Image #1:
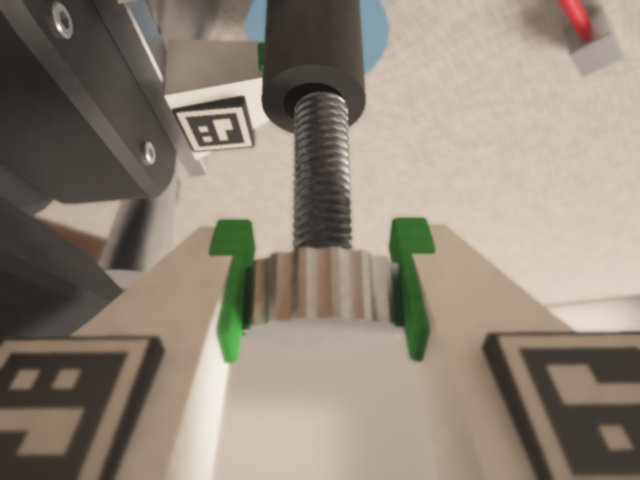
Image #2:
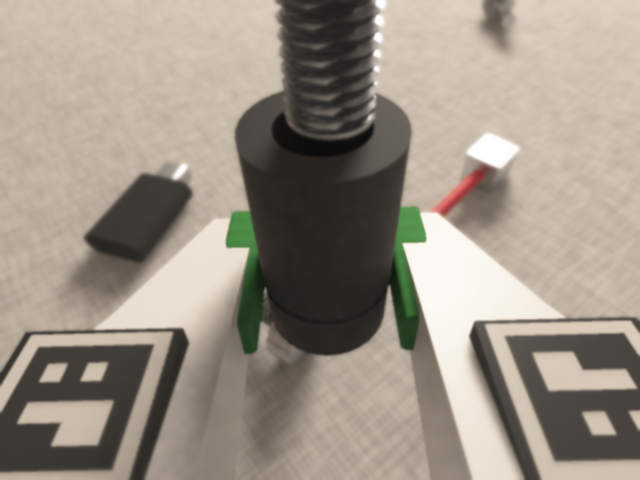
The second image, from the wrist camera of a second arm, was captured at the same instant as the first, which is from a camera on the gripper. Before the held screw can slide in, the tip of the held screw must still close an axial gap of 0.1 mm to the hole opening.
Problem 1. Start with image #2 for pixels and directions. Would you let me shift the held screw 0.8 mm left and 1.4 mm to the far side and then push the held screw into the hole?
No. That move goes the wrong way. Move the held screw 0.8 mm left and 1.4 mm to the near side. Then slide it straight in.
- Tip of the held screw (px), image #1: (321, 108)
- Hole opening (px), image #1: (313, 104)
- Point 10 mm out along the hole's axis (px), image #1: (313, 150)
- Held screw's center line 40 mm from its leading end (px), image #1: (323, 324)
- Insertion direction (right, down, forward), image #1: [-0.01, -0.92, 0.39]
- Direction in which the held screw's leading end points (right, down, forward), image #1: [-0.01, -0.92, 0.39]
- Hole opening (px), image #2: (322, 126)
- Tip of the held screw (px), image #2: (330, 118)
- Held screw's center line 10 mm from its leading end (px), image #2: (328, 22)
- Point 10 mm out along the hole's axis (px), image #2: (320, 30)
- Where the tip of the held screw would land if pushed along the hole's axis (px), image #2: (330, 119)
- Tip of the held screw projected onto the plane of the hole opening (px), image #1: (321, 107)
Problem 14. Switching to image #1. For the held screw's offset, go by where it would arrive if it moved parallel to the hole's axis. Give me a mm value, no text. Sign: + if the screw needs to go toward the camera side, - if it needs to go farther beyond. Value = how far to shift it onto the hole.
0.8
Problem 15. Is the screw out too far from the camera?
Yes
